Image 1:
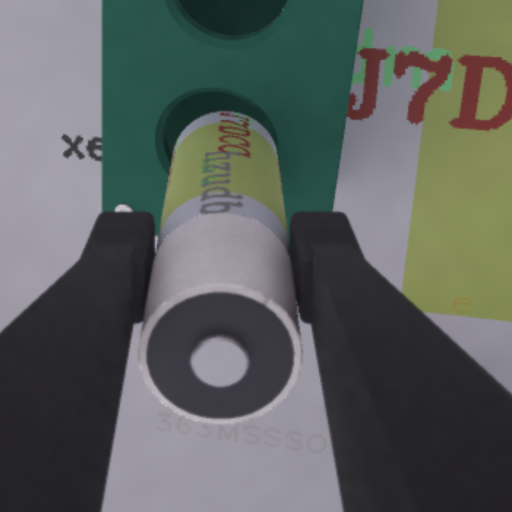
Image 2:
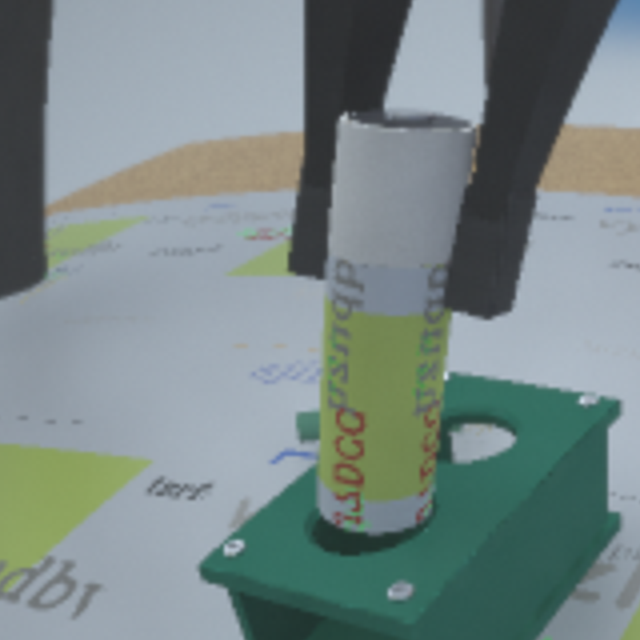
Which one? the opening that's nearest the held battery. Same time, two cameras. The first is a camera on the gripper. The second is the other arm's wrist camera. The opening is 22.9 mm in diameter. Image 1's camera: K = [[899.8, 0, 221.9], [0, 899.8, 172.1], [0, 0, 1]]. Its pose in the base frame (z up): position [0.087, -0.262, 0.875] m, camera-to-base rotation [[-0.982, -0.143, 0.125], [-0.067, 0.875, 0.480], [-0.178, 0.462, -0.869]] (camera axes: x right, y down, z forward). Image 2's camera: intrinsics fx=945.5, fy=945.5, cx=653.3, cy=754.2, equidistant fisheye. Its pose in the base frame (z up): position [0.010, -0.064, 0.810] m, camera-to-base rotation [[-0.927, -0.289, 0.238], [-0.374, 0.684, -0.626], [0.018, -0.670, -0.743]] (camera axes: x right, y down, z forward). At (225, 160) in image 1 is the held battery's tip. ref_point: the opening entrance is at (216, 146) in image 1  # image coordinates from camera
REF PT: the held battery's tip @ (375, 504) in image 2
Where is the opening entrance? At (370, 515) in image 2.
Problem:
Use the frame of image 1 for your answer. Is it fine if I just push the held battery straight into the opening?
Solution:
No. Swing the held battery's rear end 7 deg left and 9 deg away from the camera, pivoting on its leading end. Shift the held battery 2.8 mm left. Then guide it straight in.
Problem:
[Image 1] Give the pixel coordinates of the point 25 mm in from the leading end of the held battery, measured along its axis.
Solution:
(223, 212)
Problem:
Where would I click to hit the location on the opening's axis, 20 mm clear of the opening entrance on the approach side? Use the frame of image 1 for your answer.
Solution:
(196, 193)
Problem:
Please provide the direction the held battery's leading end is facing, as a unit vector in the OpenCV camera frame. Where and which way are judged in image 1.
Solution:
[0.01, -0.37, 0.93]
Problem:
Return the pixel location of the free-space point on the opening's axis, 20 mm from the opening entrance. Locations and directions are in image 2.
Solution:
(352, 422)
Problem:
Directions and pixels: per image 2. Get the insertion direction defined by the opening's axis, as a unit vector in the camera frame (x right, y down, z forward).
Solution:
[-0.02, 0.67, 0.74]
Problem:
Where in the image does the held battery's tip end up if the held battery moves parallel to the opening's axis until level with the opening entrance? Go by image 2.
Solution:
(378, 520)
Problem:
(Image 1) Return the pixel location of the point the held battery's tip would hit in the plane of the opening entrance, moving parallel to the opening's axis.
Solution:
(228, 152)
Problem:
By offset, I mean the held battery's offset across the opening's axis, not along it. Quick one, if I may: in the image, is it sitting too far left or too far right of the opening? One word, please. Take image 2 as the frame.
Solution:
right
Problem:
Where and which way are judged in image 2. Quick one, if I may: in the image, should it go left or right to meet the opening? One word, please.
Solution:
left
